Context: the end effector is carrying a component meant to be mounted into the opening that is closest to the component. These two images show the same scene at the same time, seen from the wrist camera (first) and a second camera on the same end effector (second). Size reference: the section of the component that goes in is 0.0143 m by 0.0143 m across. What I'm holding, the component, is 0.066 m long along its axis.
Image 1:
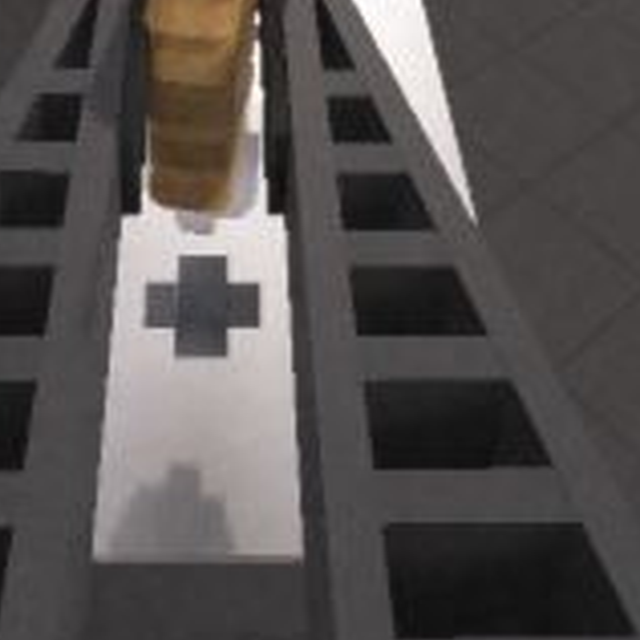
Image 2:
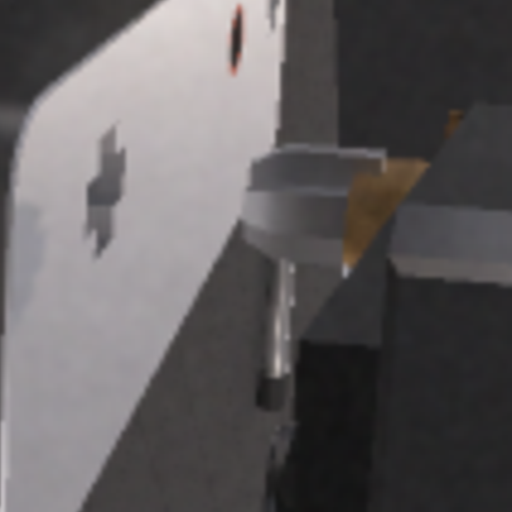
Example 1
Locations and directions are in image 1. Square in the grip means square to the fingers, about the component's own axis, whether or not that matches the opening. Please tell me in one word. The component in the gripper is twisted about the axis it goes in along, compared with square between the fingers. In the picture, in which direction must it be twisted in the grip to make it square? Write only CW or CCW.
CCW
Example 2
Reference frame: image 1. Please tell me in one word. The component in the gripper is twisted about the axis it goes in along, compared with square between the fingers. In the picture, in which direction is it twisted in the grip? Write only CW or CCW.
CW
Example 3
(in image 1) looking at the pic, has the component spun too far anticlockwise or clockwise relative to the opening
clockwise
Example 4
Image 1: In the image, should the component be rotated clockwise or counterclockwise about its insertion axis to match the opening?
counterclockwise
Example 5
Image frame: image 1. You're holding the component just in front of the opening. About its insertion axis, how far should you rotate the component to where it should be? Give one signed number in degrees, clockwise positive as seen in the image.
-9°
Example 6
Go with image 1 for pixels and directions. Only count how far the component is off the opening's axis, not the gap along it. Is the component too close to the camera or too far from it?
Too far
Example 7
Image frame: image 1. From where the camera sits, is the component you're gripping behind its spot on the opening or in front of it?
Behind
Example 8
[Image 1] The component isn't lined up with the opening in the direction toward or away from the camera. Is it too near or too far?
Too far
